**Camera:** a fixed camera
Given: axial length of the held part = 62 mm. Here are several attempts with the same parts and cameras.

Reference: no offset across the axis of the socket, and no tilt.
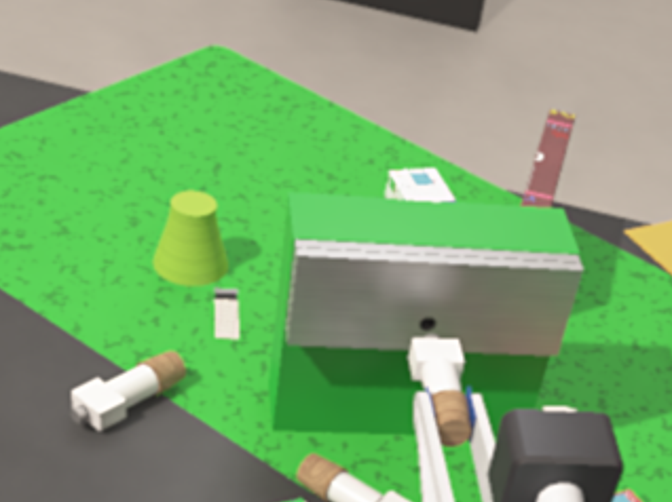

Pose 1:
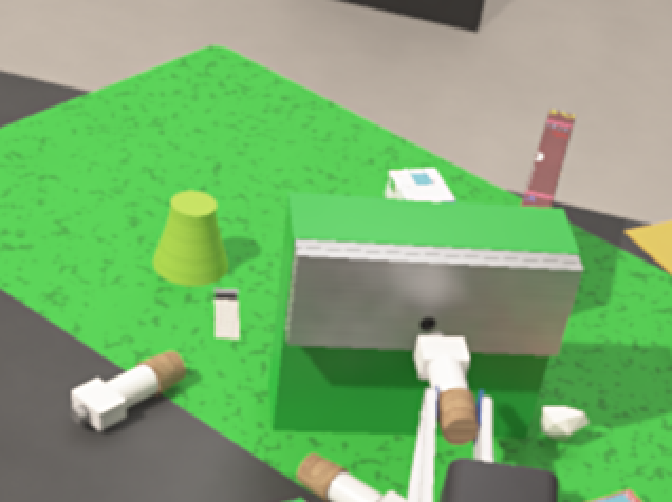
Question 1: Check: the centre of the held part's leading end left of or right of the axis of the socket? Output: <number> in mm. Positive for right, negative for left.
+2.4
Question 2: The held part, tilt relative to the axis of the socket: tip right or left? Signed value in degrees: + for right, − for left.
-1
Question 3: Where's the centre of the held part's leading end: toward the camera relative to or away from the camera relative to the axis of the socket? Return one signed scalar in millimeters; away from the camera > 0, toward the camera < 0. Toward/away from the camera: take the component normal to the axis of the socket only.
+2.0
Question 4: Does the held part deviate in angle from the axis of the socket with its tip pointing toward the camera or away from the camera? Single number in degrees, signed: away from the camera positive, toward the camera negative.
-1
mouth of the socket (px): [427, 324]
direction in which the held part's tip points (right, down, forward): [-0.13, -0.71, 0.69]
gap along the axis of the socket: 8.5 mm

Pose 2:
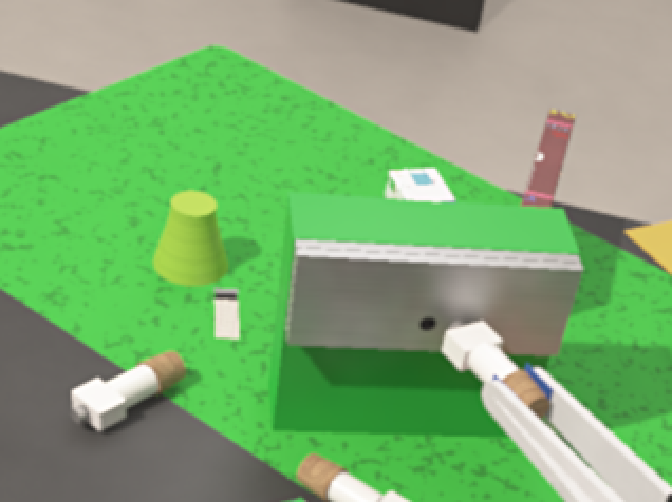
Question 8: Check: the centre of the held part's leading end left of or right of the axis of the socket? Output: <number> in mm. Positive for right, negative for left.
+11.5
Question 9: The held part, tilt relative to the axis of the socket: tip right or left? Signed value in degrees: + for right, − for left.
-23
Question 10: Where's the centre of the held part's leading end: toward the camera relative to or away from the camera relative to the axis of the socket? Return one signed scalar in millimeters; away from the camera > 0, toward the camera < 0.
+4.7
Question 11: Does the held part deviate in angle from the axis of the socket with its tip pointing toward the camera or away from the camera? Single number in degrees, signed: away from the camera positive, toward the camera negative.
-9
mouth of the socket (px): [427, 324]
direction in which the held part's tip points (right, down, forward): [-0.52, -0.65, 0.56]
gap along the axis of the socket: 1.7 mm

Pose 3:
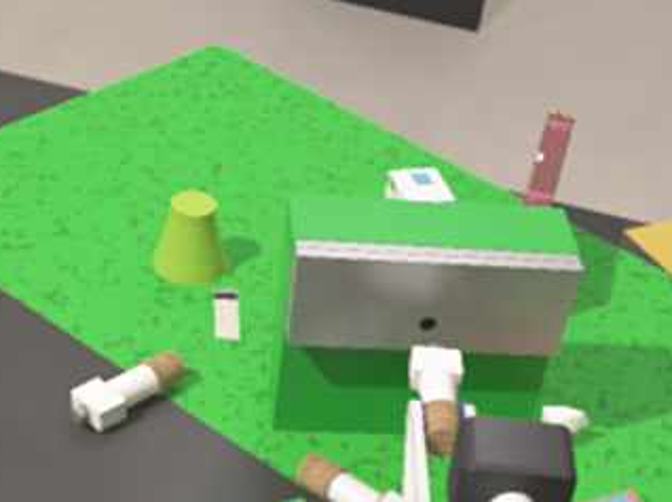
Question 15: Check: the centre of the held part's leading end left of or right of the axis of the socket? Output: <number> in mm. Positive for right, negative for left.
0.0
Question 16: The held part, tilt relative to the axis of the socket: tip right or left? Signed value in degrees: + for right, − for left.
+5
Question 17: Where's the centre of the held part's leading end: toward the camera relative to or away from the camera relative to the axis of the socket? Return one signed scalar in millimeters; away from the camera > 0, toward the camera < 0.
0.0
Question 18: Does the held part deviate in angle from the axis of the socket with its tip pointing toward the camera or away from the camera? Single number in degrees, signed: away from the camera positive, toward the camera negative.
+2
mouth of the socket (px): [427, 324]
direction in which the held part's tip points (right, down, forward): [-0.02, -0.70, 0.72]
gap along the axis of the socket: 18.7 mm

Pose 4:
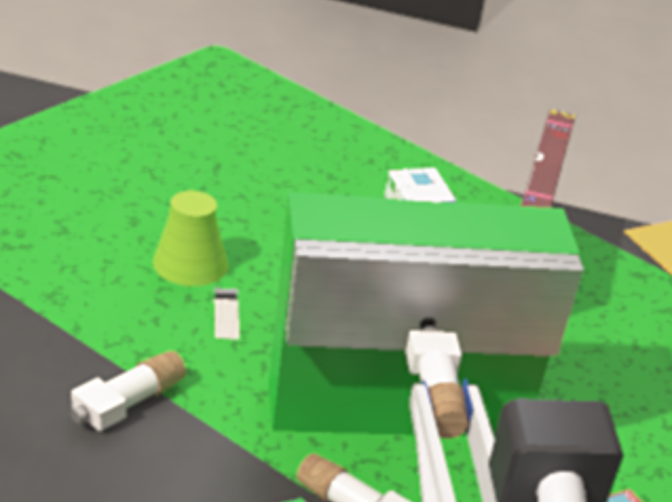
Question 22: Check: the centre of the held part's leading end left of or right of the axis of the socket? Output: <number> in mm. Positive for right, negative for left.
-0.5
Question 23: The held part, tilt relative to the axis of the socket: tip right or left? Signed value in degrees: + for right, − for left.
0
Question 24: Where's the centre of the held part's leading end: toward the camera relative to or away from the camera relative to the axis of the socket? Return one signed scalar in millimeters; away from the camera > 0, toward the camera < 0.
+1.2
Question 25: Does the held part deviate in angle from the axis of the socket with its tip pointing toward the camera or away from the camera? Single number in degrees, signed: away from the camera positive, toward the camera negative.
0
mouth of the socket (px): [427, 324]
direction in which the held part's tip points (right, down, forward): [-0.11, -0.70, 0.70]
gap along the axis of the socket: 5.3 mm

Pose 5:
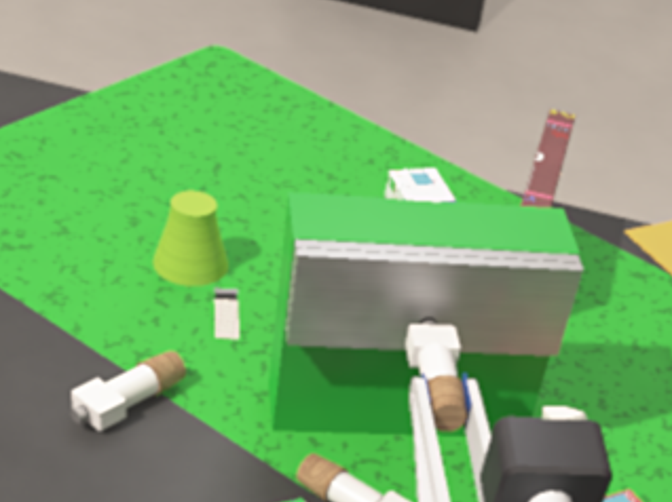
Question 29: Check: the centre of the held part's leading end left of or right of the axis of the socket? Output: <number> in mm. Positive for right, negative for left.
0.0
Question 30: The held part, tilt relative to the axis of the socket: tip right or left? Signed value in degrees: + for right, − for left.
0
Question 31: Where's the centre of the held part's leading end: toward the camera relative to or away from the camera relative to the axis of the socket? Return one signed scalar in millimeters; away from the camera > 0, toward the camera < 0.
0.0
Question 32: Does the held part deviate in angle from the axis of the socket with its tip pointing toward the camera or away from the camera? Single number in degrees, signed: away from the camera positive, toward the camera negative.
0
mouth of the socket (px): [427, 324]
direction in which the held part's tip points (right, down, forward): [-0.11, -0.70, 0.70]
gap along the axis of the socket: 2.1 mm

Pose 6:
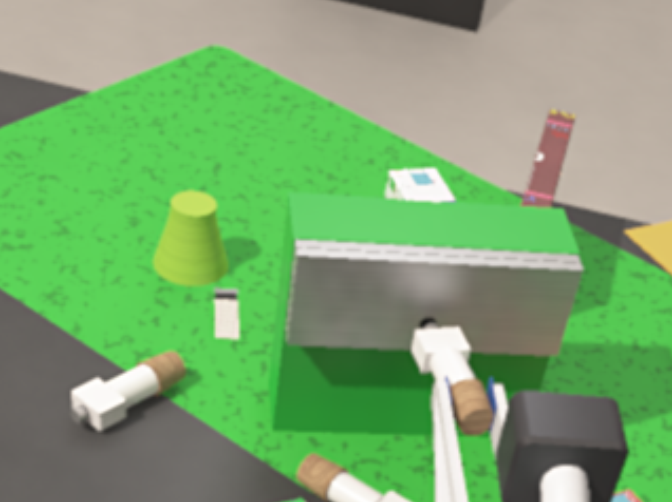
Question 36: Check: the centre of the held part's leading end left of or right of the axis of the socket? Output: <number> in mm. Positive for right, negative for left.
+0.6
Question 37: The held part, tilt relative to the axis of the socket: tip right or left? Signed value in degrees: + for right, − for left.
-10
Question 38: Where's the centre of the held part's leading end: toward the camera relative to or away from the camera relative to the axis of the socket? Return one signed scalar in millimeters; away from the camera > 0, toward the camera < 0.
-1.8
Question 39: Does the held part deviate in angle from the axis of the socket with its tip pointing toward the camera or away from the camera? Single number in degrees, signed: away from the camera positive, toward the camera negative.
-4
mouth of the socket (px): [427, 324]
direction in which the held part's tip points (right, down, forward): [-0.29, -0.70, 0.65]
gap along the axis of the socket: 6.9 mm
